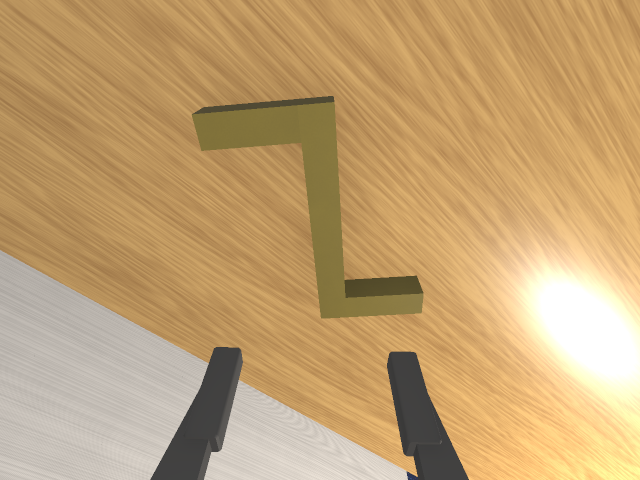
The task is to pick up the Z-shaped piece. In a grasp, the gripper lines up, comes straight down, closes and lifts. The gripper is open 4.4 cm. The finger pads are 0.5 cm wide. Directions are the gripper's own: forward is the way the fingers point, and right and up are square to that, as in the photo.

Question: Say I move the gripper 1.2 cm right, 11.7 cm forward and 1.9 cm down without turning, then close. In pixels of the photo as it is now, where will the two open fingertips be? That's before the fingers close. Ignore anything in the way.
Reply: (302, 224) and (372, 226)

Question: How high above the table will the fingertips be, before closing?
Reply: 1.4 cm

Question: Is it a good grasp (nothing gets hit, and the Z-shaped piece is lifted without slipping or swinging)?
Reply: Yes.

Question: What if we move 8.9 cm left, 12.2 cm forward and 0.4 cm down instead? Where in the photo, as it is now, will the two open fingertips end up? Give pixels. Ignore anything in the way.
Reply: (140, 195) and (211, 196)

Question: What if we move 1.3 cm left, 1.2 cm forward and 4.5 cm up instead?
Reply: (186, 202) and (355, 207)

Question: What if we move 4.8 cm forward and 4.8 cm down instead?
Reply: (271, 341) and (359, 344)

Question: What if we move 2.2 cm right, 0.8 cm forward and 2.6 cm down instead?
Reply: (313, 385) and (433, 388)

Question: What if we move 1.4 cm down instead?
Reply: (246, 383) and (381, 387)

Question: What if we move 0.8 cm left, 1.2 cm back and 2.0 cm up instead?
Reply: (189, 339) and (371, 344)

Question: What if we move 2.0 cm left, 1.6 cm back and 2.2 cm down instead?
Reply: (169, 448) and (318, 452)
